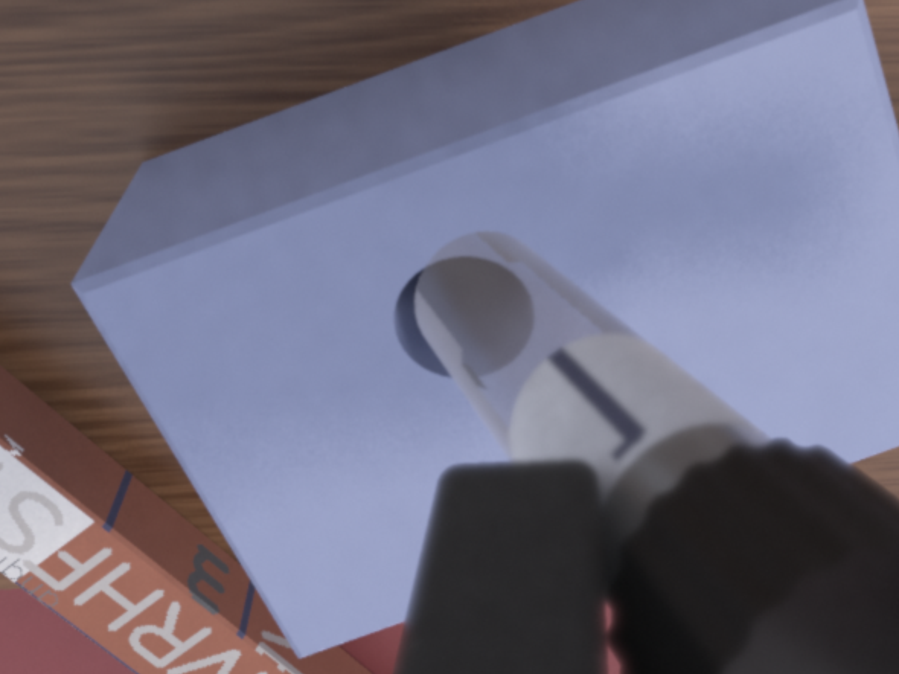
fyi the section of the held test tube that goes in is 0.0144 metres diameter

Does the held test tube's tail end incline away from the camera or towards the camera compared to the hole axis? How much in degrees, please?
13 degrees towards

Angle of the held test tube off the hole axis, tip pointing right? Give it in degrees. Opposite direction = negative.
-13

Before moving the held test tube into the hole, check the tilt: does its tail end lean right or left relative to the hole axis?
right

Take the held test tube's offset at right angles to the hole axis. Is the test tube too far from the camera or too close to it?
Too close to the camera, by 13.9 mm.

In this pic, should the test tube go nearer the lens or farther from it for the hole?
Farther
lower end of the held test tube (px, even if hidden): [480, 296]
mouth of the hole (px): [464, 318]
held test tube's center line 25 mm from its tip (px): [549, 370]
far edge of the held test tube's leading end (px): [485, 354]
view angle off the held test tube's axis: 21 degrees
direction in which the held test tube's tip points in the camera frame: [-0.33, -0.16, 0.93]
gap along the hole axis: 19.8 mm
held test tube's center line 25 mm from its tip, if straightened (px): [486, 435]
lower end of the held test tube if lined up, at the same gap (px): [465, 409]
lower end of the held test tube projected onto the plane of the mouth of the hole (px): [477, 216]
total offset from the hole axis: 14.1 mm
